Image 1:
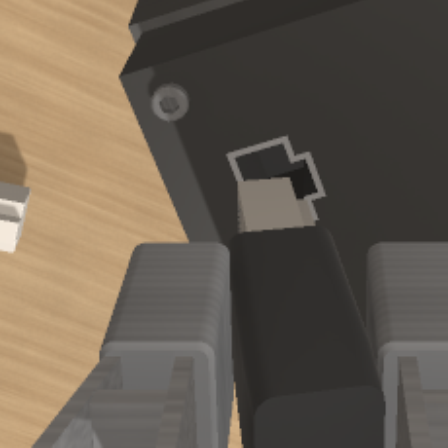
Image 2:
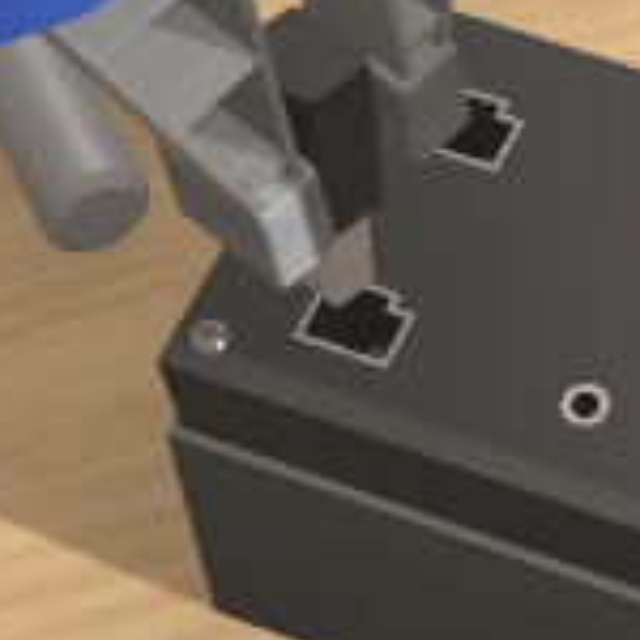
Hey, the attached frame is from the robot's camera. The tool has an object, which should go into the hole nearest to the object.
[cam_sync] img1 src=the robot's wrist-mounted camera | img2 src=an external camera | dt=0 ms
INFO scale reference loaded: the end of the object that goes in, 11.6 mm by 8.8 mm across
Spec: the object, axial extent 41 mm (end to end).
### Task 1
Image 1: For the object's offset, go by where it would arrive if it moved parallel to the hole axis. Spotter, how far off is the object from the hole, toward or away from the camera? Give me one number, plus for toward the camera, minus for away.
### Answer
+2.0 mm
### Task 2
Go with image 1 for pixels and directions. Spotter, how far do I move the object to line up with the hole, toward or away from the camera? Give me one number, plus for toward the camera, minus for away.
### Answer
-2.0 mm
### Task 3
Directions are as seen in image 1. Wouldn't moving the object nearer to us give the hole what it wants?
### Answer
No
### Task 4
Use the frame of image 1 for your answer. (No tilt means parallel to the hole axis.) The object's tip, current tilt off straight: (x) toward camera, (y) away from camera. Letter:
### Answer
y
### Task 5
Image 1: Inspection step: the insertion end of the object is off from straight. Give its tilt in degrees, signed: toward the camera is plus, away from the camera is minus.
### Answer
-3°
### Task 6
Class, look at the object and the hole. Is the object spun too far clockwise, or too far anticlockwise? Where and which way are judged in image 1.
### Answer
clockwise
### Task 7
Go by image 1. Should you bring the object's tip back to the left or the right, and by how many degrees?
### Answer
The right, 9°
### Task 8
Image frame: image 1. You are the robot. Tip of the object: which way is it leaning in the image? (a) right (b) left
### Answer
b
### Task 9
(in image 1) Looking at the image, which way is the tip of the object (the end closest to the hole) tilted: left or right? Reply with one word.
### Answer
left
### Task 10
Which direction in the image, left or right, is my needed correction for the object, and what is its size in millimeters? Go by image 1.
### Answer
Right, 0.8 mm
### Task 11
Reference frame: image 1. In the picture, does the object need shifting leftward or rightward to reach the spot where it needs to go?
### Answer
It needs shifting rightward.
